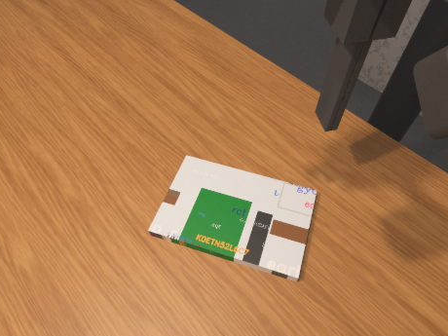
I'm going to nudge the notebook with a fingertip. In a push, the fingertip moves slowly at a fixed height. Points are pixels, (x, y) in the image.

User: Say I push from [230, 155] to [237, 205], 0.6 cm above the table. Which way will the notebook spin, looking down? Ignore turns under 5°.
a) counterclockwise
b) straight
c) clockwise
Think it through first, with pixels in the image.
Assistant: In the image, it goes mostly down.
The center of mass is at [235, 212].
The push's line passes through the center of mass.
Pushing down, through the center of mass, slides it with almost no turn.
Answer: b
